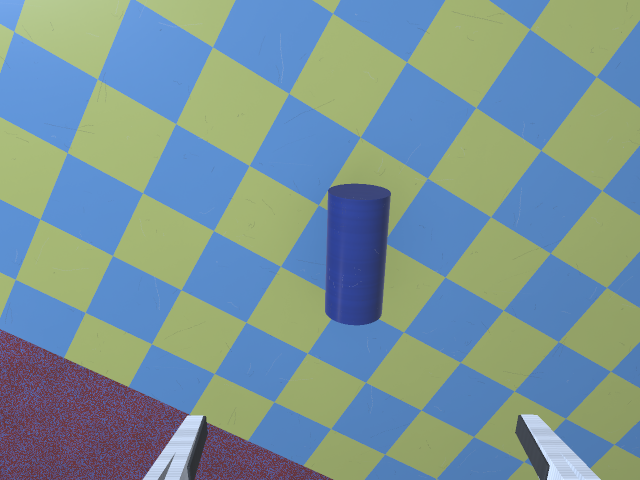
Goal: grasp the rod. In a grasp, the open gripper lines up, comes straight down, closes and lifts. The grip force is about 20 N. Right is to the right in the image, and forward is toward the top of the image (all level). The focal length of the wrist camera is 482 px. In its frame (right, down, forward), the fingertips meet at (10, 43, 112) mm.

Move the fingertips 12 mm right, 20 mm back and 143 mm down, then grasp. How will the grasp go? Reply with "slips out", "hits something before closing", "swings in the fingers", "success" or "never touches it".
slips out
